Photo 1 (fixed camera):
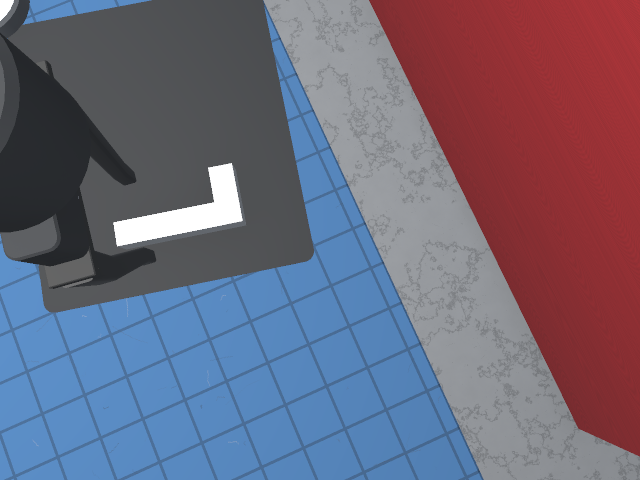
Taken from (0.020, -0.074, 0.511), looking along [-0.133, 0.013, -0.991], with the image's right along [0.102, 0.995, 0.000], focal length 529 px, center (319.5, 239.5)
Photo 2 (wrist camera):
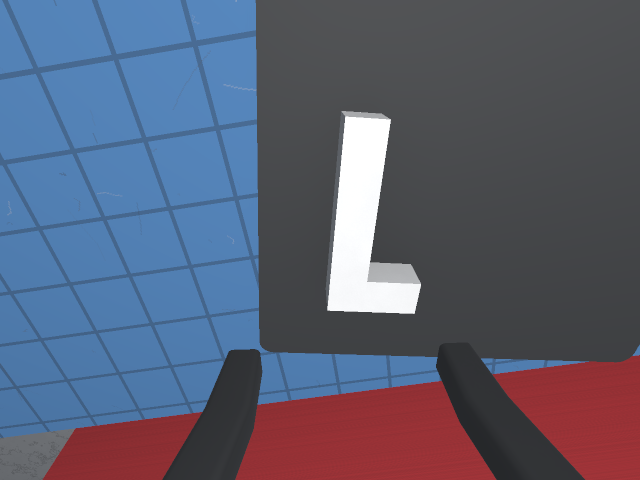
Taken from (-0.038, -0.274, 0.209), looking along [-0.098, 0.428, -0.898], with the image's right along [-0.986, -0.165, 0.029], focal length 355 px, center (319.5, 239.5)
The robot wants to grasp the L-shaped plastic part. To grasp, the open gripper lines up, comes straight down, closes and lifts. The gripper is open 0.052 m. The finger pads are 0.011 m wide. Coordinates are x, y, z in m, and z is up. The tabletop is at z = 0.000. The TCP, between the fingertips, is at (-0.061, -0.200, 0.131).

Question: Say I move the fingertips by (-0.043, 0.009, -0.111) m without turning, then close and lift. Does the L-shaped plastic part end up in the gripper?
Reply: No

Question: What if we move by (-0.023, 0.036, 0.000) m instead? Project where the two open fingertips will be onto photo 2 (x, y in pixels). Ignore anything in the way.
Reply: (319, 448) and (469, 442)

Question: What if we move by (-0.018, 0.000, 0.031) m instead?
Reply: (327, 475) and (560, 466)
